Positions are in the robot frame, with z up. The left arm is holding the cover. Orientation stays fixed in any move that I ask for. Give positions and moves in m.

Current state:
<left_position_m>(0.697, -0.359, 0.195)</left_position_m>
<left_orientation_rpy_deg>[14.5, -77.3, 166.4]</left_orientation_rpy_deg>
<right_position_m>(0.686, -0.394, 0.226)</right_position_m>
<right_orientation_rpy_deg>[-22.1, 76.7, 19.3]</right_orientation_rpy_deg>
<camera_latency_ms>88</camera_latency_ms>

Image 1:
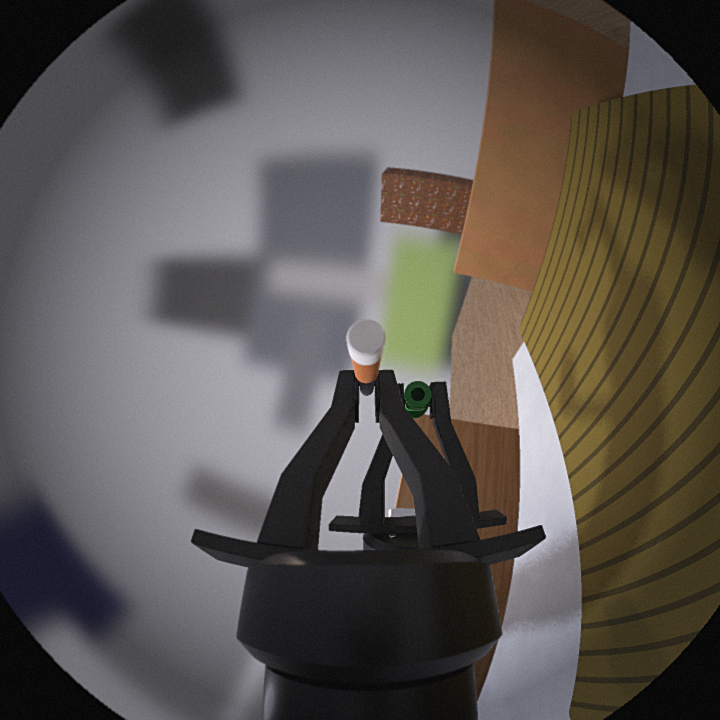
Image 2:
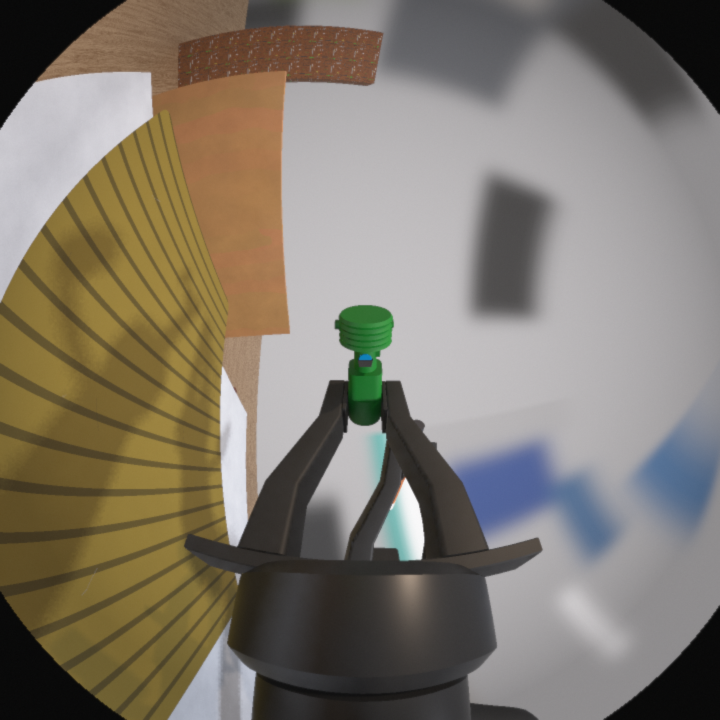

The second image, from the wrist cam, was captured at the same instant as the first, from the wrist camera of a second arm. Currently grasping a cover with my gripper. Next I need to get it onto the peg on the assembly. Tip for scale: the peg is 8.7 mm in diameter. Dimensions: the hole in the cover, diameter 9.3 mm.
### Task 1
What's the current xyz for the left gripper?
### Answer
(0.697, -0.359, 0.195)
